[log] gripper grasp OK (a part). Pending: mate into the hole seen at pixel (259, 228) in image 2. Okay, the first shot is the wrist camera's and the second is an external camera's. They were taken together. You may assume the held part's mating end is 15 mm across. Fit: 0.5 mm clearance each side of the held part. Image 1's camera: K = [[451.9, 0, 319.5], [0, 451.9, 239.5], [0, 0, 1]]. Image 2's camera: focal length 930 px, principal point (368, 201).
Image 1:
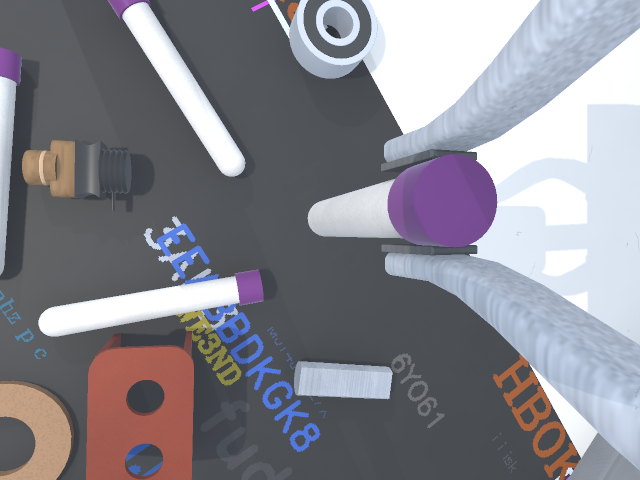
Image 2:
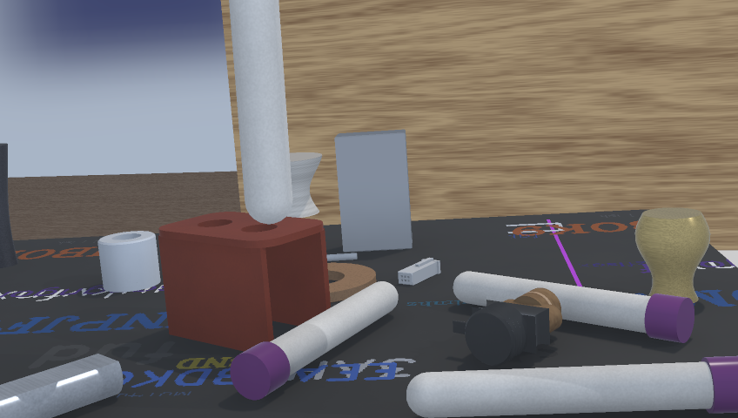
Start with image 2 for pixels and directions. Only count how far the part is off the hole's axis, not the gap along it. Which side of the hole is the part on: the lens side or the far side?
the lens side
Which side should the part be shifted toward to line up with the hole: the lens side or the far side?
the far side
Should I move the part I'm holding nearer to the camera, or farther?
I should move it farther.
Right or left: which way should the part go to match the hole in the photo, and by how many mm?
Left, 4 mm
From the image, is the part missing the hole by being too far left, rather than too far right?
No
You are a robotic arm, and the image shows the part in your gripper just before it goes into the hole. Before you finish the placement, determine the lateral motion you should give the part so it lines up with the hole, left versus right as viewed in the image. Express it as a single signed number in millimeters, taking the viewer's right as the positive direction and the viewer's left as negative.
-4 mm
